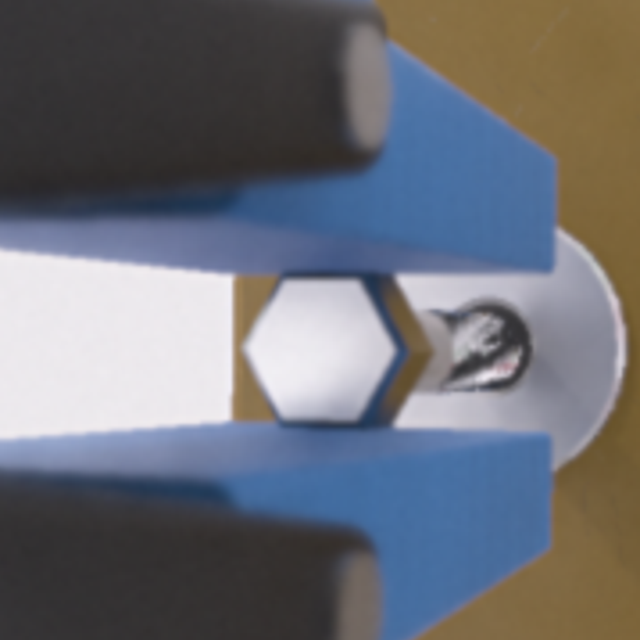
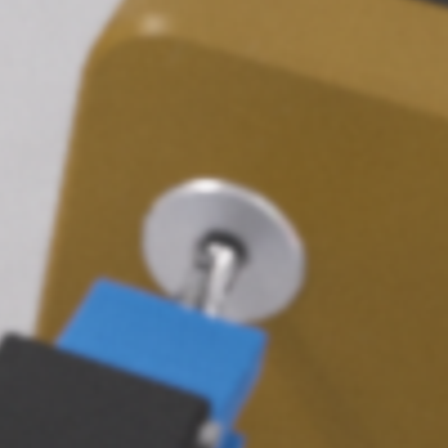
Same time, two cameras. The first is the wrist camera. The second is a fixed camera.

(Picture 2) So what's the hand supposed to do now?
It's lined up and straight, so guide it straight in.
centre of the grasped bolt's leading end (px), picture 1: [484, 352]
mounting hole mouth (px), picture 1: [487, 348]
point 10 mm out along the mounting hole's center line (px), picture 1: [448, 347]
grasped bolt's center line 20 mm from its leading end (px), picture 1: [397, 351]
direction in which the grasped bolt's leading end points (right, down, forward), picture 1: [0.36, 0.00, 0.93]
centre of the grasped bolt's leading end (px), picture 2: [218, 264]
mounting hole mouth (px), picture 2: [221, 255]
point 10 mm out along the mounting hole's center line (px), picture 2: [198, 295]
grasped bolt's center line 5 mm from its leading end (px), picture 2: [207, 284]
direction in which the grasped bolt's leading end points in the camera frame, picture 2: [0.48, -0.47, 0.74]
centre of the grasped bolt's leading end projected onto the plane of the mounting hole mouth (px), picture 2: [222, 257]
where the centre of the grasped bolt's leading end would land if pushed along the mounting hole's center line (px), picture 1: [490, 352]
